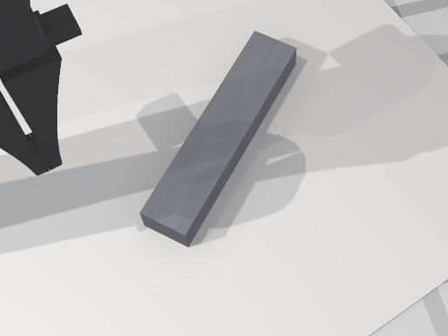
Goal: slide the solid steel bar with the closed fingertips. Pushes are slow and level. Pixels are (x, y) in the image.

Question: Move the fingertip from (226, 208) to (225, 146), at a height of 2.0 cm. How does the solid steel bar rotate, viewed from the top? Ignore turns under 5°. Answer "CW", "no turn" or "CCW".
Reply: CW
